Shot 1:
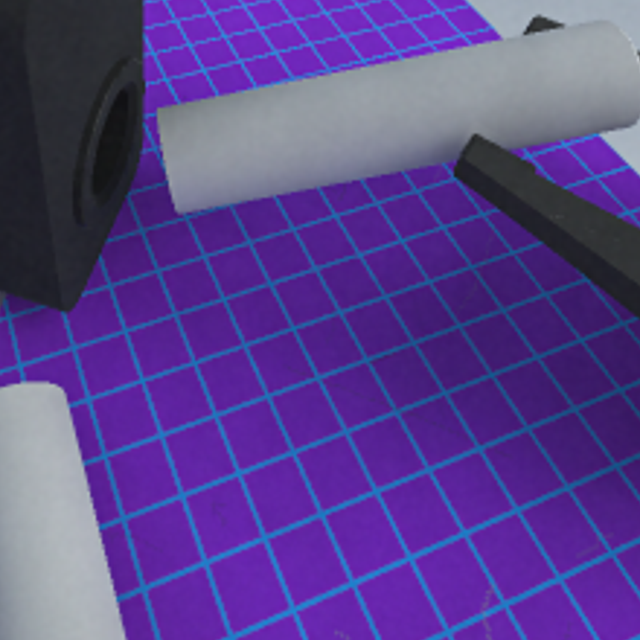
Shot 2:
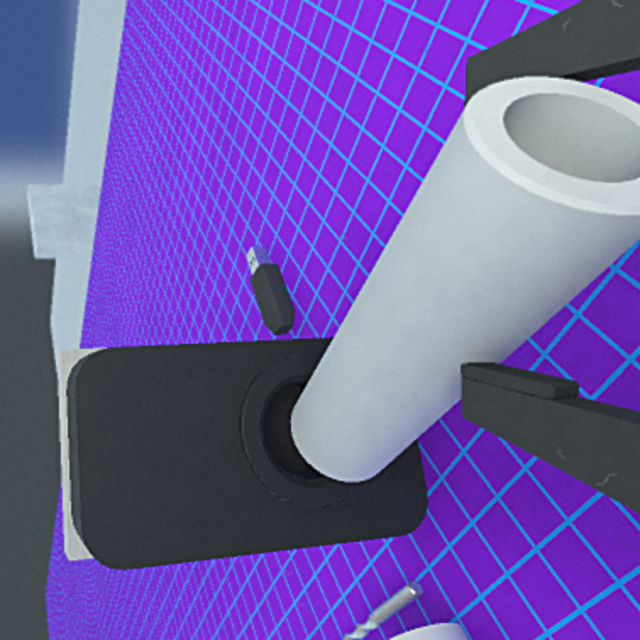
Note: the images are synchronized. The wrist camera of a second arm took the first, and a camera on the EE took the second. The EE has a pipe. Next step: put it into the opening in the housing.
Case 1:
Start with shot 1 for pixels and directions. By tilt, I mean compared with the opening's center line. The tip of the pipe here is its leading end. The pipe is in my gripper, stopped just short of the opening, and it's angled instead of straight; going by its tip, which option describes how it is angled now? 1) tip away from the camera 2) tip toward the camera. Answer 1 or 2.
2
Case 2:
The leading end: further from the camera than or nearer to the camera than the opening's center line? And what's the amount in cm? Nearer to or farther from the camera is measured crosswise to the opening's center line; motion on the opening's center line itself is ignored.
further, 0.08 cm
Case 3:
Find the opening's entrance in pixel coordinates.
(116, 144)
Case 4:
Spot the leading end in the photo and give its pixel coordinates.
(167, 160)
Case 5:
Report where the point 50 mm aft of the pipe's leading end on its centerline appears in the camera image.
(373, 120)
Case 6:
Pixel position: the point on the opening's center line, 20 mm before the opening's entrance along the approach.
(194, 165)
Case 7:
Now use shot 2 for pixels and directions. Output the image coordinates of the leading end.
(339, 432)
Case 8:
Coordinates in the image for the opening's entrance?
(310, 429)
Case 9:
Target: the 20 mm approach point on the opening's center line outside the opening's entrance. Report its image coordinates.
(351, 434)
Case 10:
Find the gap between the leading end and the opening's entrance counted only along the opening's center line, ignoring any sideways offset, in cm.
1.33 cm
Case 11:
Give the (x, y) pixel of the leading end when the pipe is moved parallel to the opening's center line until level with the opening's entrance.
(313, 429)
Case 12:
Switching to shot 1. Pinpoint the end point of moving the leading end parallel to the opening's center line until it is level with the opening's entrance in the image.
(116, 146)
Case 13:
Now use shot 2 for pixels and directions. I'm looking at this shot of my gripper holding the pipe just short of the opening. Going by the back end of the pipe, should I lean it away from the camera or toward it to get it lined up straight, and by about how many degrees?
Away from the camera, 16°
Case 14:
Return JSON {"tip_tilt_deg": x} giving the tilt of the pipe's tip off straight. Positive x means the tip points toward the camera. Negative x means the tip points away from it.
{"tip_tilt_deg": -16}
